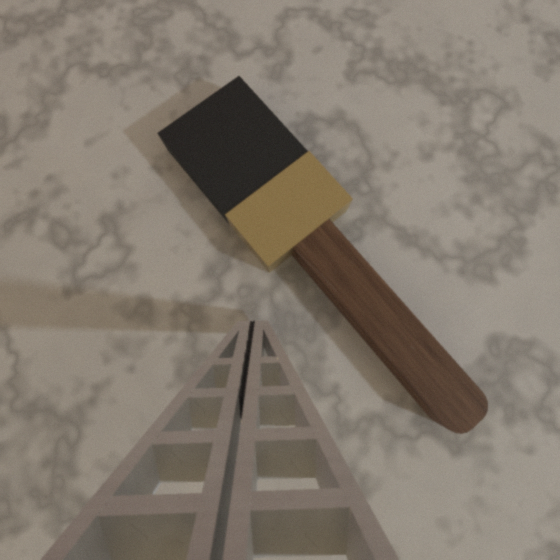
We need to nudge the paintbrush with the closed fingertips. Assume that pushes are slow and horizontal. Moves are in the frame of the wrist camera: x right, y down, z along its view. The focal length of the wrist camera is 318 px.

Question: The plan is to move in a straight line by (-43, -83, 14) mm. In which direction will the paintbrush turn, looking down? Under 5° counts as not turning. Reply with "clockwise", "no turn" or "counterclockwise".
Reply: no turn
